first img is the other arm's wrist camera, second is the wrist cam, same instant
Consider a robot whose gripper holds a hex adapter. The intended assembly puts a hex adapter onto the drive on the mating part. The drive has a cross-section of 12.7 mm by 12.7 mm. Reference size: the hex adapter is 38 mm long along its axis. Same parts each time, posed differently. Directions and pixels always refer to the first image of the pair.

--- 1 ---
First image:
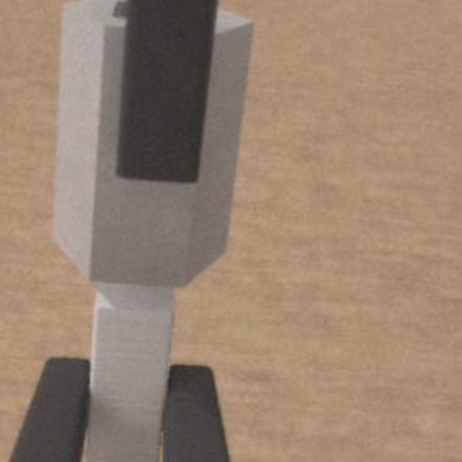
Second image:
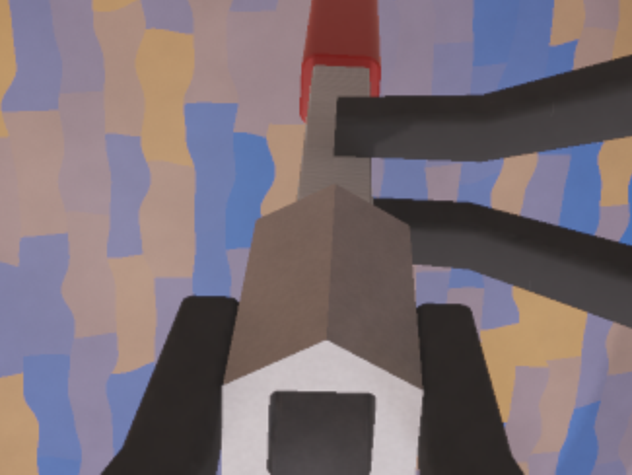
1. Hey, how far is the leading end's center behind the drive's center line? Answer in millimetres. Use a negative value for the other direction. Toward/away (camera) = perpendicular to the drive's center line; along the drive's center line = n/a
0

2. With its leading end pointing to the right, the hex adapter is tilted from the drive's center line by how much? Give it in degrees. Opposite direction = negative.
0.0

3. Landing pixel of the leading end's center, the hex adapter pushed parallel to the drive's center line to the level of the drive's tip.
[136, 288]

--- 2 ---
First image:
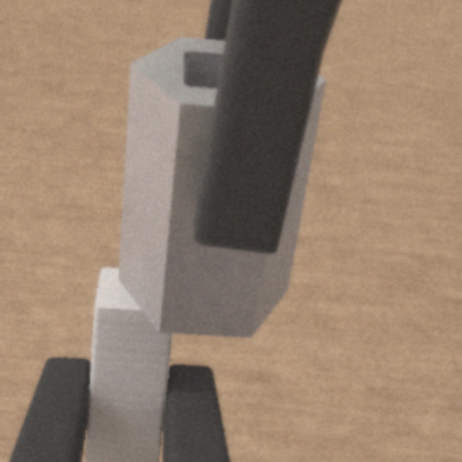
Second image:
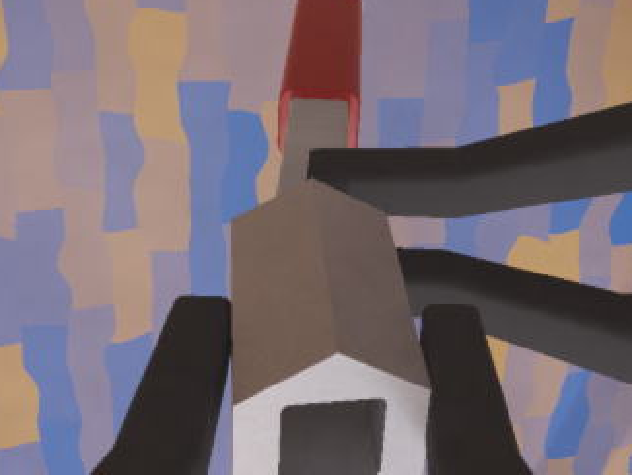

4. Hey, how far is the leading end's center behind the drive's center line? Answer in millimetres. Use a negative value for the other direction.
0

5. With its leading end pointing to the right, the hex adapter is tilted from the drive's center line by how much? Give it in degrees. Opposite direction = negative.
+0.1

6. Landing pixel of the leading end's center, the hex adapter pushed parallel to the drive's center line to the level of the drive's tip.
[202, 295]
